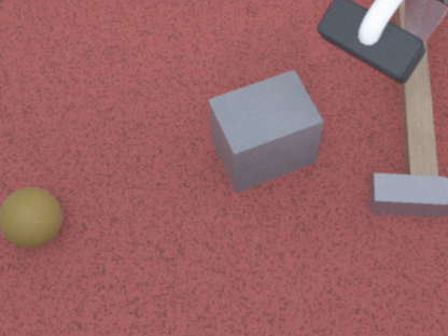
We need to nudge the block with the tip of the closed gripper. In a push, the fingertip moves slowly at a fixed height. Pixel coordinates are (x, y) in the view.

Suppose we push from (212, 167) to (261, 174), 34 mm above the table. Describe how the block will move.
It slides, and turns counterclockwise by about 35° (seen from above).
